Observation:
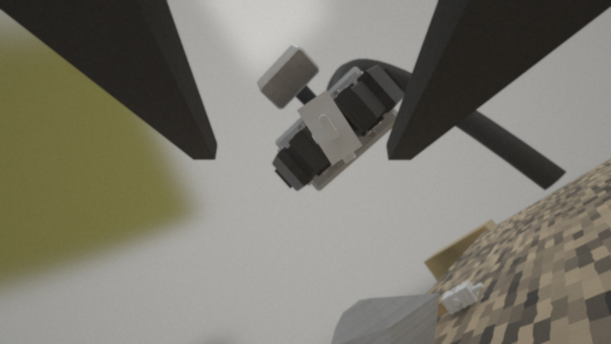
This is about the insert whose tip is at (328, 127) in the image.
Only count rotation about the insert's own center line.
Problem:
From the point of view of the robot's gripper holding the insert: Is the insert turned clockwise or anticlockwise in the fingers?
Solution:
Anticlockwise

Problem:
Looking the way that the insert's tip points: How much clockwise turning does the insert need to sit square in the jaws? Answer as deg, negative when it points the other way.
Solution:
9

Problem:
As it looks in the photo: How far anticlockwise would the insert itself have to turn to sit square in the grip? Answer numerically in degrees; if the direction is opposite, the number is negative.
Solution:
9
